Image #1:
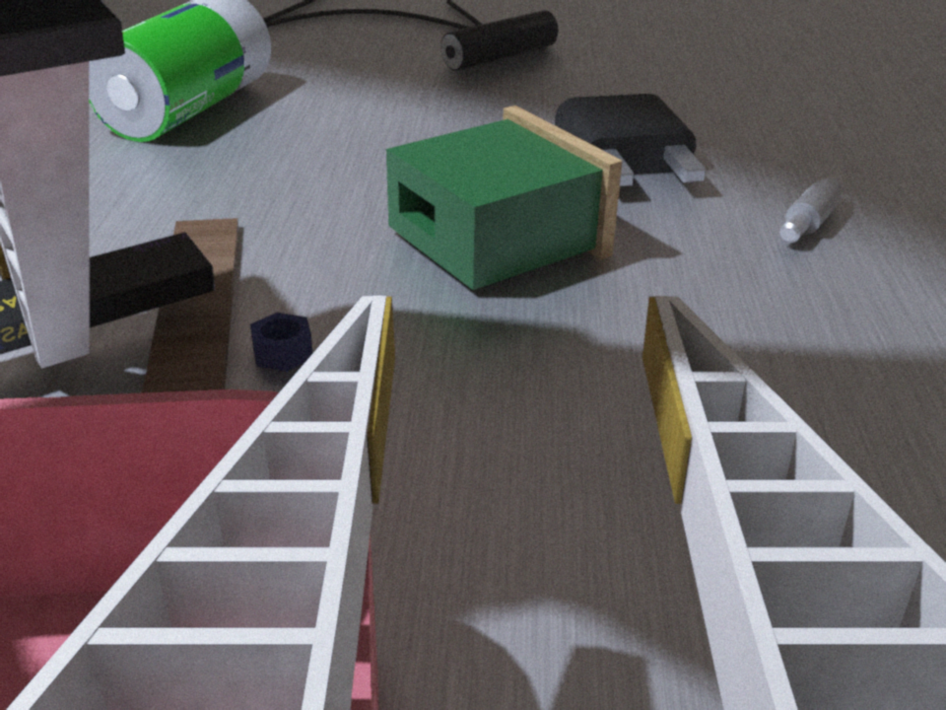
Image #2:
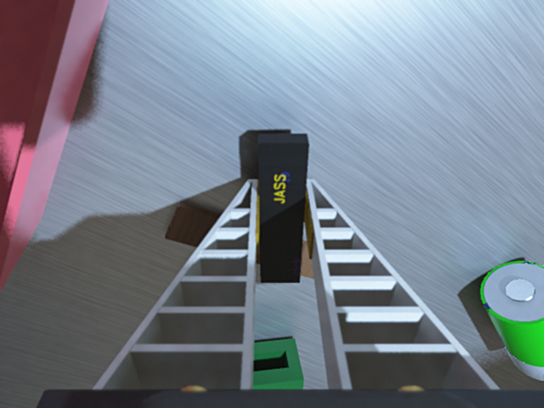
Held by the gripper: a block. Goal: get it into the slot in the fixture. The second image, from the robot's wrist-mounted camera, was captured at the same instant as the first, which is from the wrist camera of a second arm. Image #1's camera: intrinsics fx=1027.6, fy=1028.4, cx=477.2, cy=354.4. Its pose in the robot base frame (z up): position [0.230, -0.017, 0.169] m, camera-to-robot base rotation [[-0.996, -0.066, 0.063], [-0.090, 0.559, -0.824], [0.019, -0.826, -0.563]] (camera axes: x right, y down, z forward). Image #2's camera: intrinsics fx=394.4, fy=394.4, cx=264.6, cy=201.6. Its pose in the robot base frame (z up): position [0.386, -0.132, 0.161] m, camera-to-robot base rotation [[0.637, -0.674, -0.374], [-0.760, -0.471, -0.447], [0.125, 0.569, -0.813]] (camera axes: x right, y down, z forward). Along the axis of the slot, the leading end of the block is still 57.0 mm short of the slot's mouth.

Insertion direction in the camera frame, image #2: [0.00, 0.82, 0.57]
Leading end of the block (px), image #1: (200, 260)
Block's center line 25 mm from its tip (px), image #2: (281, 227)
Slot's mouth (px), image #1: (416, 209)
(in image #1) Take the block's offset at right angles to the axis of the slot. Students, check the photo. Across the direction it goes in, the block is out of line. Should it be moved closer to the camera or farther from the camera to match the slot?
Closer
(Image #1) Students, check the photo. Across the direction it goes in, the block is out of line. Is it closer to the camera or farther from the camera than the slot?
Farther
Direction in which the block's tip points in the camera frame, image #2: [0.00, 0.82, 0.57]
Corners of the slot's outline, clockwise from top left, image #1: (398, 180), (434, 206), (434, 239), (399, 212)
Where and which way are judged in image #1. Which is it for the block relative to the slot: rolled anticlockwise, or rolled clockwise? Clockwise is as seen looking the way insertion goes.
Clockwise
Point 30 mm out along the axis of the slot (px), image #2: (269, 320)
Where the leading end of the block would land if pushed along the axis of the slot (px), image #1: (408, 202)
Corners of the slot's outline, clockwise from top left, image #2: (250, 354), (285, 350), (289, 367), (252, 371)
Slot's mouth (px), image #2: (269, 360)
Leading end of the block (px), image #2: (279, 276)
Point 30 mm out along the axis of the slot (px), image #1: (312, 239)
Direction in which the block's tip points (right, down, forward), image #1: [0.82, -0.31, 0.48]
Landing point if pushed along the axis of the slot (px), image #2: (277, 360)
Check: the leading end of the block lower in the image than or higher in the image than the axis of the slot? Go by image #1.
Higher
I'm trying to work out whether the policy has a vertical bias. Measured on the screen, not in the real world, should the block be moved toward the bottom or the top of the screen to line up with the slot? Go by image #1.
Bottom
